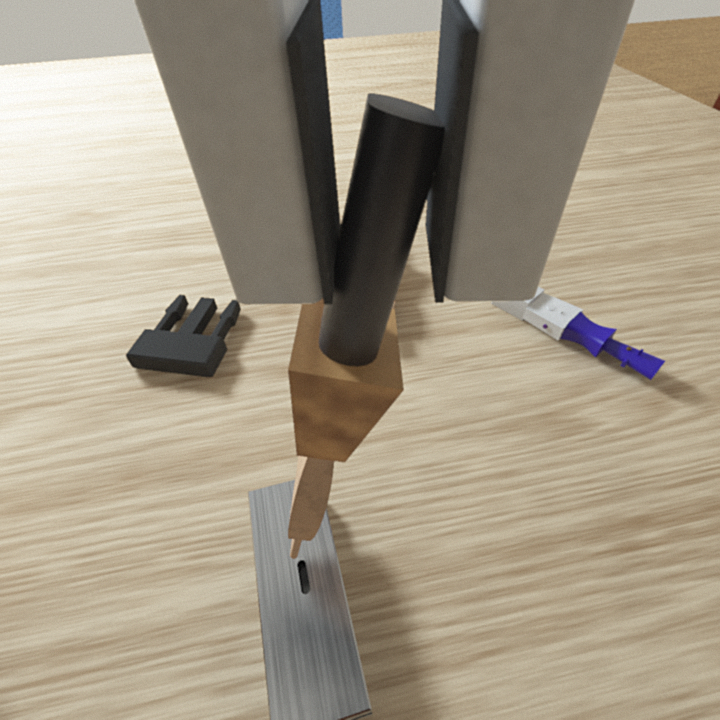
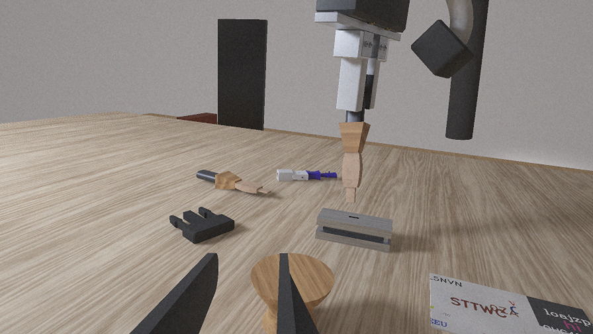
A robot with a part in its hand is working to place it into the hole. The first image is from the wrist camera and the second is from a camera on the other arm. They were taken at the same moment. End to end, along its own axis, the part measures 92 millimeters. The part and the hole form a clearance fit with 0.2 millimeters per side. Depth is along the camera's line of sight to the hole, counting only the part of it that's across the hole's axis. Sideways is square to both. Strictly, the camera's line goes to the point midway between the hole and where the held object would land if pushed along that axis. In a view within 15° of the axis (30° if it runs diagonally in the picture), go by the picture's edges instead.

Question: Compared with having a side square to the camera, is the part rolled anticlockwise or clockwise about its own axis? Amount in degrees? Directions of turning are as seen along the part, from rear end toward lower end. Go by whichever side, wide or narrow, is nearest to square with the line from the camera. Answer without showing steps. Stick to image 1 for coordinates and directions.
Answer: anticlockwise, 7°
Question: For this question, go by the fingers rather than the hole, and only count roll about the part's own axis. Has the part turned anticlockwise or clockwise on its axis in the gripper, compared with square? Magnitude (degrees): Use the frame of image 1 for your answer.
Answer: anticlockwise, 2°
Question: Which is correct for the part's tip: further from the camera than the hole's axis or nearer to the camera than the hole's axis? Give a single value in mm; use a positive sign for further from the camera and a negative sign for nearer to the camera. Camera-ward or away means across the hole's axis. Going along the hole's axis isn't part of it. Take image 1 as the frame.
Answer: +4
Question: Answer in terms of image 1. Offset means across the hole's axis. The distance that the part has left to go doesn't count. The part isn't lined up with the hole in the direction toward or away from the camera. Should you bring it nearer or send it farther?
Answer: Nearer
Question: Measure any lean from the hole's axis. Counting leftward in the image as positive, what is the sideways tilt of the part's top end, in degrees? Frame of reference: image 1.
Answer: -17°
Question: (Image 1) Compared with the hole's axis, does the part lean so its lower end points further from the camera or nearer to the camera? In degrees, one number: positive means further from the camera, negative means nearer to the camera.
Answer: -1
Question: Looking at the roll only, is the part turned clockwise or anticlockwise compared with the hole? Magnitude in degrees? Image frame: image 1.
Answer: clockwise, 16°
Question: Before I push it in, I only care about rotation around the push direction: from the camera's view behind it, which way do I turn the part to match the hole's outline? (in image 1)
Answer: Counterclockwise
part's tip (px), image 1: [295, 543]
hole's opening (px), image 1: [303, 576]
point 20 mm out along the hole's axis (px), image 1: [291, 549]
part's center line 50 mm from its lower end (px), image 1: [334, 391]
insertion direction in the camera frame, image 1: [0.03, 0.67, 0.74]
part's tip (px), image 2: [350, 202]
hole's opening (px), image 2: [353, 217]
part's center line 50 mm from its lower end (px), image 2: [353, 138]
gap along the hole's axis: 12 mm
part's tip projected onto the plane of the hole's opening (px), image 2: [348, 216]
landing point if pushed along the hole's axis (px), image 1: [302, 560]
